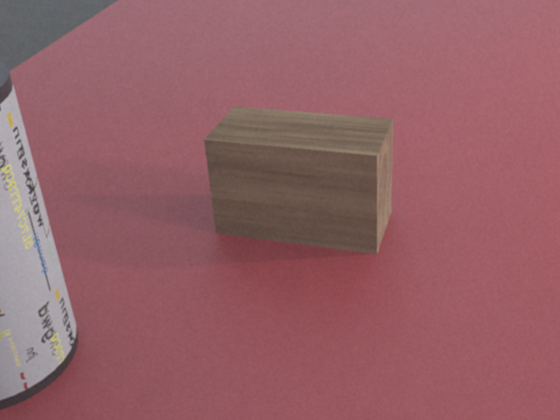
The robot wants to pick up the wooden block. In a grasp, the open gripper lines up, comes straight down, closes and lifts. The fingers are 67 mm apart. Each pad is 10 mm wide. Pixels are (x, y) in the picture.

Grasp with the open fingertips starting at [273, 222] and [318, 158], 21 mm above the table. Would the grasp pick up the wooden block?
Yes
